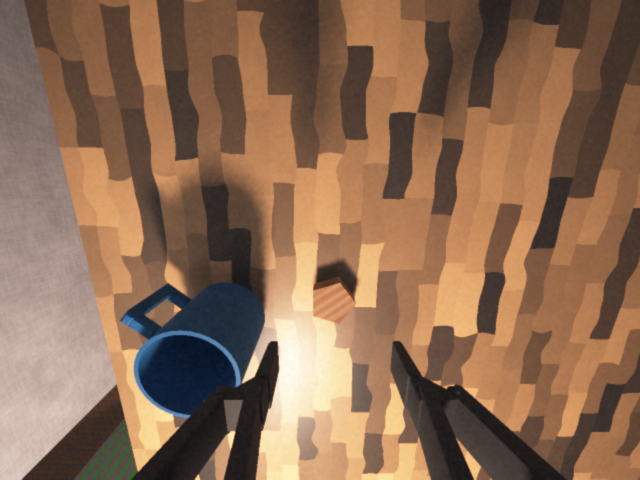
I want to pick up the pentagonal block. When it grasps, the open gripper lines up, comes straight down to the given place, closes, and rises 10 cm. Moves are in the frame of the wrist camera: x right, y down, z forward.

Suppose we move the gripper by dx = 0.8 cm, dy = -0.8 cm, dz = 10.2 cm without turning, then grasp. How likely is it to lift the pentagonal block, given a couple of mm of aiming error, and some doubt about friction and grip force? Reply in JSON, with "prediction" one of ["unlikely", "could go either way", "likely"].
{"prediction": "likely"}

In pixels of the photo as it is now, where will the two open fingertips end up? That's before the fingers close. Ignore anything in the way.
(302, 301) and (370, 301)

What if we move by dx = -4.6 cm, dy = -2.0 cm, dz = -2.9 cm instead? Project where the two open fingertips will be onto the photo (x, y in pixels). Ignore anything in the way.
(183, 345) and (321, 345)

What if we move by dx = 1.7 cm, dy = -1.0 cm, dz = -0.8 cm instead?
(304, 345) and (422, 345)
